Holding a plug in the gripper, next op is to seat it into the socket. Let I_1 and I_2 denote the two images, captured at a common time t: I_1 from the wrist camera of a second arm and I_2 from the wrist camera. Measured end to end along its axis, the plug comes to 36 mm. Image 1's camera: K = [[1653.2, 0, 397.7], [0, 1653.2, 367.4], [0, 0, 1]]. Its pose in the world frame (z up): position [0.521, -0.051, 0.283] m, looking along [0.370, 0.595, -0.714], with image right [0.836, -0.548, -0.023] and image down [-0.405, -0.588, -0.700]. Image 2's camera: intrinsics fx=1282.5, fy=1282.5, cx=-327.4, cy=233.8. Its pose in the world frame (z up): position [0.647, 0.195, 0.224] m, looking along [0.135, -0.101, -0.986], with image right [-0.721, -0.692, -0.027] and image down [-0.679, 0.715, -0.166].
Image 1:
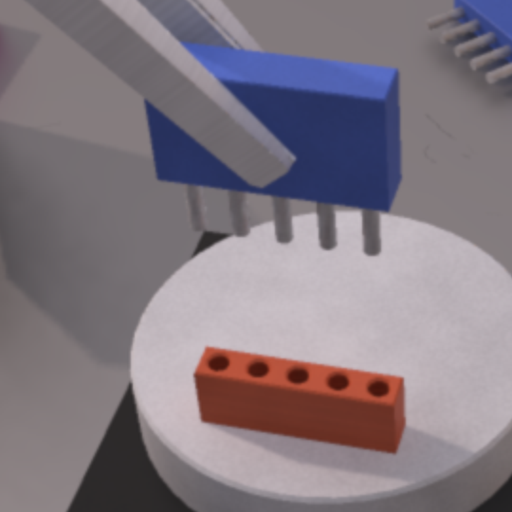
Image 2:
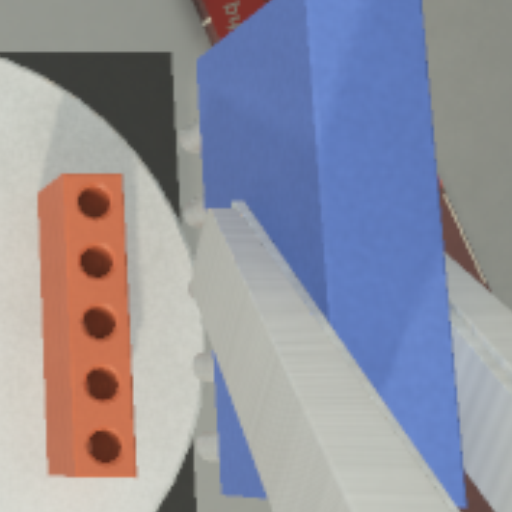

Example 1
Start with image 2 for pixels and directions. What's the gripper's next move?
It's lined up and straight, so guide it straight in.
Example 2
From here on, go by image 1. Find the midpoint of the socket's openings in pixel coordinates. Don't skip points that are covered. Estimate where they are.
(298, 374)
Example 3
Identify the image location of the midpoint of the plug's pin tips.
(284, 237)
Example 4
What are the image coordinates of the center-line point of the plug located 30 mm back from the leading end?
(271, 99)
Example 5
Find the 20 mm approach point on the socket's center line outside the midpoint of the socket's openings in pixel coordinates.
(291, 298)
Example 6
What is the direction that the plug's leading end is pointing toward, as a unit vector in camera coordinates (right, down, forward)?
[0.02, 0.70, 0.71]
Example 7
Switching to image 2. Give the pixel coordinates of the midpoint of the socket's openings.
(100, 322)
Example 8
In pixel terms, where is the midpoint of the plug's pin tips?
(203, 289)
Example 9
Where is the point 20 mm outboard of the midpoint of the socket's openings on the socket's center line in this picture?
(152, 304)
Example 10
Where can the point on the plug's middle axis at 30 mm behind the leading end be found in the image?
(344, 243)
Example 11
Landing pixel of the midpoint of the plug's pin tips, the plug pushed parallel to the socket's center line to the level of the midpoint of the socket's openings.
(101, 322)
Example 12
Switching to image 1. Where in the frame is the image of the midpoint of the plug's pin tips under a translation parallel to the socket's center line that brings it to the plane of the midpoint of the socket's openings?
(297, 374)
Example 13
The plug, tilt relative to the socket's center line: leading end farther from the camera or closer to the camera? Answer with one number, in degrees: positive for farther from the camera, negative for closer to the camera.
0
